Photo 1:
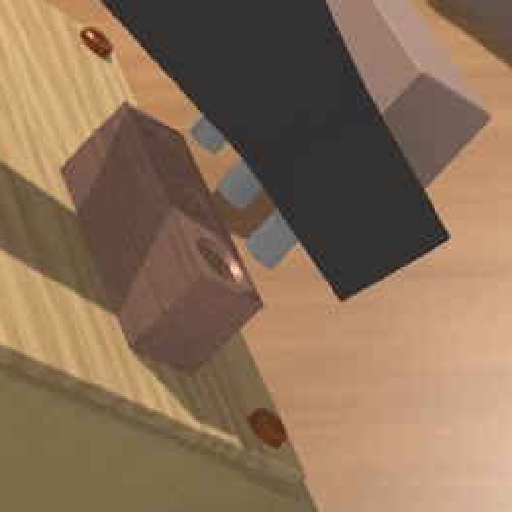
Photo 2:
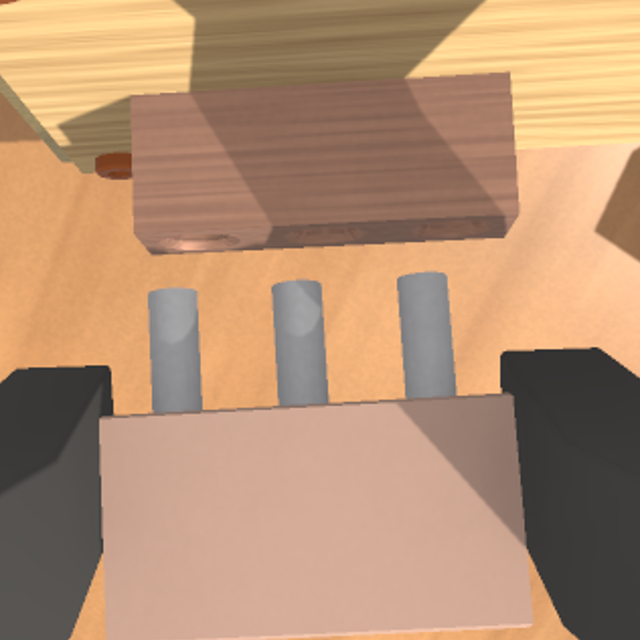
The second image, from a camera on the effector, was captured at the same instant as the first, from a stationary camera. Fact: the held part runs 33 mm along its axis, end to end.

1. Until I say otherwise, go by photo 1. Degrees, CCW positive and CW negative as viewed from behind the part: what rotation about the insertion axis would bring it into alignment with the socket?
2°
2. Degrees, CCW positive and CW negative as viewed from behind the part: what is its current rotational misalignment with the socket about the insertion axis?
-2°
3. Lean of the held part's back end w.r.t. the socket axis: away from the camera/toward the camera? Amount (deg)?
1° toward
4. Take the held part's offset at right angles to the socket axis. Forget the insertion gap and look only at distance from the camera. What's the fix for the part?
Move it away from the camera.
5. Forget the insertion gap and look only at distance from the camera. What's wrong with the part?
Too close to the camera.
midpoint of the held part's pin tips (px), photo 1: (230, 195)
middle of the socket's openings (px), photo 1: (191, 199)
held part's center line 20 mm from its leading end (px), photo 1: (333, 83)
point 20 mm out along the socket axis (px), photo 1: (298, 91)
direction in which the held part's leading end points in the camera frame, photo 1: [-0.67, 0.72, 0.20]
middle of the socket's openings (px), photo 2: (325, 235)
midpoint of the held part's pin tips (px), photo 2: (296, 285)
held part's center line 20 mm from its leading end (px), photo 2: (309, 493)
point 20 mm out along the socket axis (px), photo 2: (334, 446)
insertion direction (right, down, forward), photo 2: [-0.03, -0.99, 0.14]
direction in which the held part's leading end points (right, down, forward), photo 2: [-0.05, -0.98, 0.18]
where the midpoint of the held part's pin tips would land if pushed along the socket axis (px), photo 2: (294, 240)
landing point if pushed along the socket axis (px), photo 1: (207, 219)
